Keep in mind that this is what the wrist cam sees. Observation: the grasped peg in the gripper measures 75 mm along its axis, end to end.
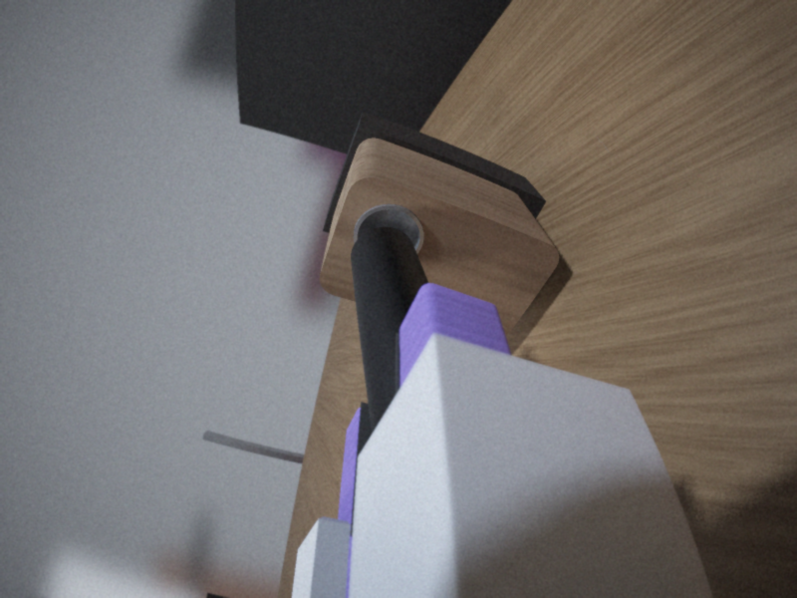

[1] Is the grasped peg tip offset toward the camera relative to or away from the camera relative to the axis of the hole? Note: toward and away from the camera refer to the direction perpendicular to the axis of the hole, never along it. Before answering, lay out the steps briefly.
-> Leading end at (383, 256), hole at (388, 237)
Gap along the axis ≈ 13.0 mm
Pushed straight in, it lands at (382, 236)
Its miss has a component of 2.0 px toward the camera
Scale that way ≈ 2.58 px/mm
Offset = 2.0 / 2.58 = 0.8 mm
=> toward

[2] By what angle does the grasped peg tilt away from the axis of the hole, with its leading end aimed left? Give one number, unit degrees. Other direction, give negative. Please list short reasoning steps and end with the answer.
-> Leading end at (383, 256)
30 mm back along its center line: (398, 315)
If it were straight, that would be at (383, 320)
The difference has a component of 14.4 px right
At about 4.04 px/mm, that's 14.4 / 4.04 = 3.6 mm
Its back end leans asin(3.6 / 30) = 7° that way, so its leading end points left
=> 7

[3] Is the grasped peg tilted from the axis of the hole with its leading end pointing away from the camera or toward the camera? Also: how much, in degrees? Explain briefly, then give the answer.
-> Leading end at (383, 256)
30 mm back along its center line: (398, 315)
If it were straight, that would be at (383, 320)
The difference has a component of 3.5 px toward the camera
At about 3.05 px/mm, that's 3.5 / 3.05 = 1.1 mm
Its back end leans asin(1.1 / 30) = 2° that way, so its leading end points away from the camera
=> away, 2°

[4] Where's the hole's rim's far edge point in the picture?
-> (389, 264)

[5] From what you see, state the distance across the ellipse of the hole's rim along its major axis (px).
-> 63 px

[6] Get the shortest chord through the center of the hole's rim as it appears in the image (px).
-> 54 px

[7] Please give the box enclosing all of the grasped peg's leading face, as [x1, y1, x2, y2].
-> [350, 227, 414, 283]

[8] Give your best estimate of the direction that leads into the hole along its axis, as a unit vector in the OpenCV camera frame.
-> [-0.04, -0.62, 0.79]
